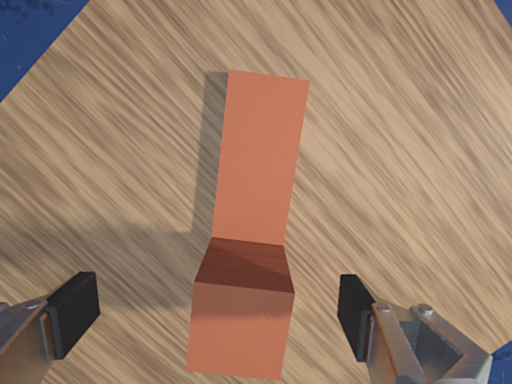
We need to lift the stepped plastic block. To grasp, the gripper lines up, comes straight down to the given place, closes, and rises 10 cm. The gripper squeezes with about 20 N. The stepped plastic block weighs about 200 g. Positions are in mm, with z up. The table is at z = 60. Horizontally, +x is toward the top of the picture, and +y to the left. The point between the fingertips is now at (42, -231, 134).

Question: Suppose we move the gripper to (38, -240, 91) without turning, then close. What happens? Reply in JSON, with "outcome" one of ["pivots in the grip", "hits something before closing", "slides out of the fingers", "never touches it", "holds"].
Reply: {"outcome": "holds"}

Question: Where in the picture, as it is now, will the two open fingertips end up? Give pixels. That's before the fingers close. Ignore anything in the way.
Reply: (152, 259) and (334, 261)

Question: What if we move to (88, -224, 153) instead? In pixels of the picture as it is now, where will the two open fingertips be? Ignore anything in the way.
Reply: (35, 205) and (341, 208)

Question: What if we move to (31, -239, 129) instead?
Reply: (125, 308) and (351, 310)

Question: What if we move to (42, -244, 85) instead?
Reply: (162, 249) and (338, 251)

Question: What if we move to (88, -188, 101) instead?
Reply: (40, 180) and (246, 183)

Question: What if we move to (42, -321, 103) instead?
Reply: (289, 262) and (483, 264)

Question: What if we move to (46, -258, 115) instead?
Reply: (169, 265) and (379, 267)

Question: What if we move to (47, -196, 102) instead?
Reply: (65, 253) and (261, 255)
